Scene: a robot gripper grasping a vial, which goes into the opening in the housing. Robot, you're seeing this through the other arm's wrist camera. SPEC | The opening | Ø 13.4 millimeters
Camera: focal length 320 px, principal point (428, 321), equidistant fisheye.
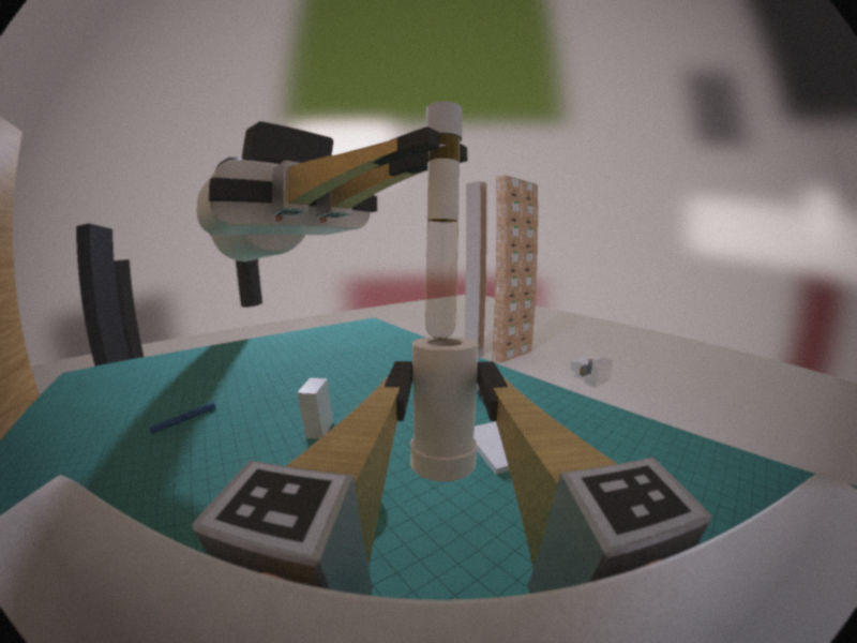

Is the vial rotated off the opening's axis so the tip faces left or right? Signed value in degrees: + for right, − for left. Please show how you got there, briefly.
Tip at (440, 338)
50 mm back along its center line: (442, 217)
If it were straight, that would be at (440, 218)
The difference has a component of 2.6 px right
At about 2.46 px/mm, that's 2.6 / 2.46 = 1.1 mm
Its tail end leans asin(1.1 / 50) = 1° that way, so its tip points left
Answer: -1
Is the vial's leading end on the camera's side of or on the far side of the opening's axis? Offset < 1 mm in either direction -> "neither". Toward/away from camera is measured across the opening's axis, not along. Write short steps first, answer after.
Tip at (440, 338), opening at (445, 342)
Gap along the axis ≈ 0.2 mm
Pushed straight in, it lands at (440, 339)
Its miss has a component of 2.9 px away from the camera
Scale that way ≈ 0.48 px/mm
Offset = 2.9 / 0.48 = 6.0 mm
Answer: Far side
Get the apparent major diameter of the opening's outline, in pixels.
33
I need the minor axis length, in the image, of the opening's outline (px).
7
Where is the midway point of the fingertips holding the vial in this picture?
(449, 144)
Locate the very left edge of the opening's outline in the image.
(428, 342)
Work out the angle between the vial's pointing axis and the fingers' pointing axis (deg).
93
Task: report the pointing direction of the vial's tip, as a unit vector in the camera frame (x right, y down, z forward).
[-0.02, 0.98, 0.20]
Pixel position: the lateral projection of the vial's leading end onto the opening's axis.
(445, 341)
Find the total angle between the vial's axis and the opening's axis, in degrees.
4
